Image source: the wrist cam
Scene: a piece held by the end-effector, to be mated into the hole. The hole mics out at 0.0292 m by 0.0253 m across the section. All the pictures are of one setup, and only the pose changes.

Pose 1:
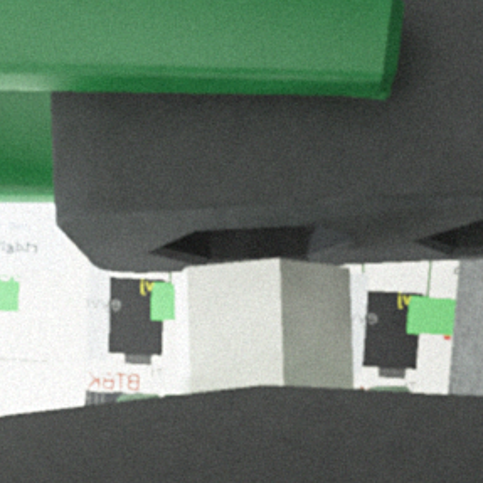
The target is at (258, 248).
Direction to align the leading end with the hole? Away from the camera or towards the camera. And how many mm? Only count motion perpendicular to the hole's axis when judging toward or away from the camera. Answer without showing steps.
Away, 4 mm
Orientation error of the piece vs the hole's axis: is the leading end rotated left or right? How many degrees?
Right, 1°
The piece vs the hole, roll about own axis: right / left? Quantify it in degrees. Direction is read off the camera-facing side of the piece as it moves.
Left, 19°
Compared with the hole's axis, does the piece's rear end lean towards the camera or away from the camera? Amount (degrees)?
0°
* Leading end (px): (260, 275)
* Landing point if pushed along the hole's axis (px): (258, 242)

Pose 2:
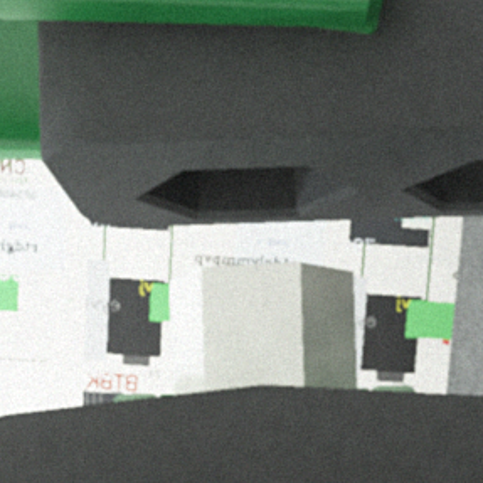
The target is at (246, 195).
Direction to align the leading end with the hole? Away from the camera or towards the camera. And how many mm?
Away, 4 mm
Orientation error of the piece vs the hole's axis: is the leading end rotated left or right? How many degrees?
0°
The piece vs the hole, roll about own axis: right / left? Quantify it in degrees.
Left, 7°
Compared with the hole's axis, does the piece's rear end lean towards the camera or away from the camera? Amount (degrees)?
Away, 2°
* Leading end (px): (260, 275)
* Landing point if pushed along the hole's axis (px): (258, 187)

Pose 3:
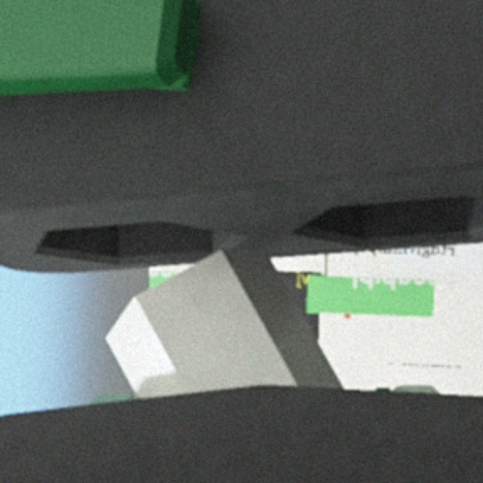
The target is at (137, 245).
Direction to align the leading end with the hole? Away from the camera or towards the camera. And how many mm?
Away, 1 mm
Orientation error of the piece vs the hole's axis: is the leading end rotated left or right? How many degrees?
Left, 26°
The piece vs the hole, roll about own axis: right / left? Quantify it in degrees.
Right, 12°
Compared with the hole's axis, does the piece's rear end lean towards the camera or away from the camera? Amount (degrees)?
Towards, 9°
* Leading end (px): (186, 294)
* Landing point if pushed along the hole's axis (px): (185, 243)

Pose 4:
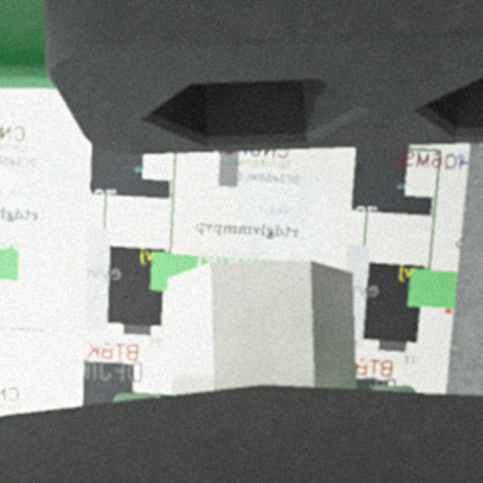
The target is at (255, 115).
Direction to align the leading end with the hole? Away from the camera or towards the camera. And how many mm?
0 mm
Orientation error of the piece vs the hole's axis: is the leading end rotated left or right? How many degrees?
0°
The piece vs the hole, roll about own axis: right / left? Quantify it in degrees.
0°
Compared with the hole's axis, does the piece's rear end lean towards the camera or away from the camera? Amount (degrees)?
0°
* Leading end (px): (260, 275)
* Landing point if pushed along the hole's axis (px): (255, 115)

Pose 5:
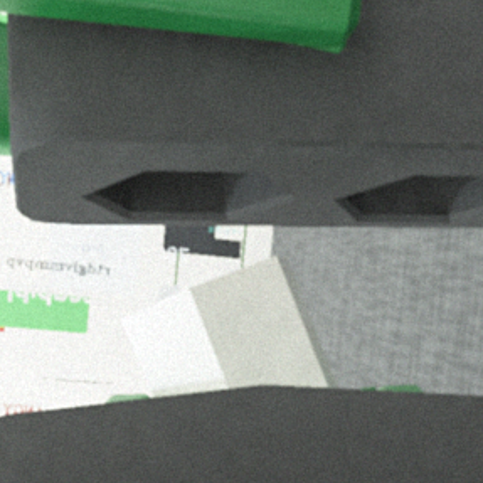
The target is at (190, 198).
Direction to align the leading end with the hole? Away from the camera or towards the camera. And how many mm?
Away, 11 mm
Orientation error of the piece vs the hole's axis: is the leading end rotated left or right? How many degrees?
Left, 20°
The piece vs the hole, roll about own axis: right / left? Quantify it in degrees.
Right, 9°
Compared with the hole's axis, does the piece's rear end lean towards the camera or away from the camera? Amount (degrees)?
Away, 6°
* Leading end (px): (206, 287)
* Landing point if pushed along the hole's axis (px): (202, 176)

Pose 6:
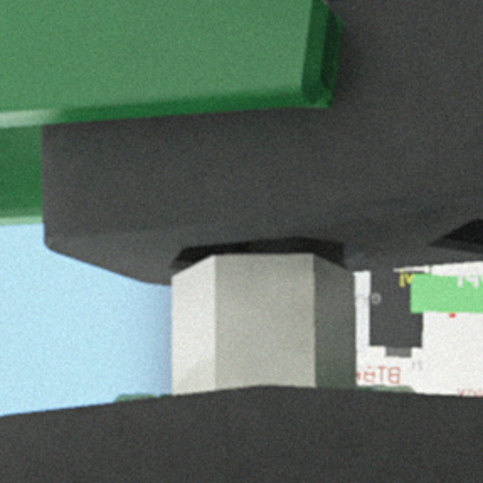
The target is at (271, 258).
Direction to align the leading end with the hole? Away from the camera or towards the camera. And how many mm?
Away, 2 mm
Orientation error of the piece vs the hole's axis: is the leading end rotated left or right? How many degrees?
Right, 1°
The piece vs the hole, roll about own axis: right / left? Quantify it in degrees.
Right, 17°
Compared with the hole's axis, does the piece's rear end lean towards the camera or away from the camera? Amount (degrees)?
Towards, 5°
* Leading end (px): (264, 275)
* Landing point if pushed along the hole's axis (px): (263, 256)

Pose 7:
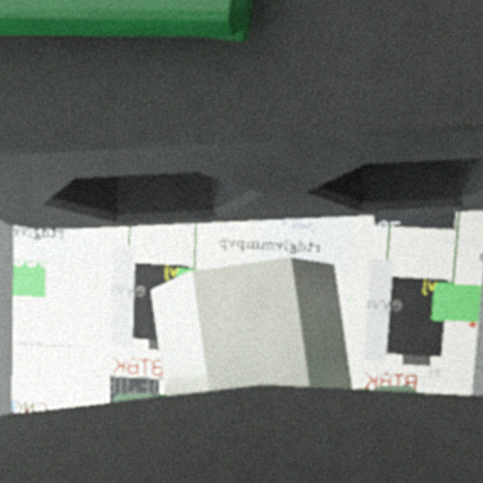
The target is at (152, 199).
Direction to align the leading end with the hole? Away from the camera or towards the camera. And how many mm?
Away, 5 mm
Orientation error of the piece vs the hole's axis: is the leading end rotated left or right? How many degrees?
Left, 6°
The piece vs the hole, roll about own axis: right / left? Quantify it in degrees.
Right, 3°
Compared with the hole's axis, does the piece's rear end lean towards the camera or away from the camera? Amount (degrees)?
0°
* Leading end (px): (243, 277)
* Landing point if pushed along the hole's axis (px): (240, 188)

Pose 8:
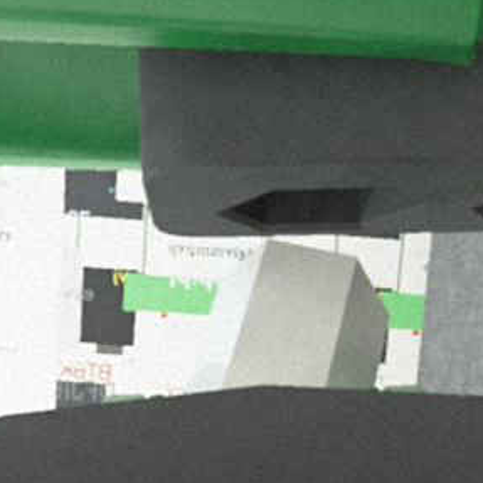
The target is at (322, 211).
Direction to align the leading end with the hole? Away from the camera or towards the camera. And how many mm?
Towards, 1 mm
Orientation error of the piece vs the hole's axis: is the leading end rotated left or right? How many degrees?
Right, 13°
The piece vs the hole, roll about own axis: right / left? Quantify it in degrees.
Left, 3°
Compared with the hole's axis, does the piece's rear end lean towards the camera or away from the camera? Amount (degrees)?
Towards, 33°
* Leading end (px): (305, 297)
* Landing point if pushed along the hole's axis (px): (302, 214)
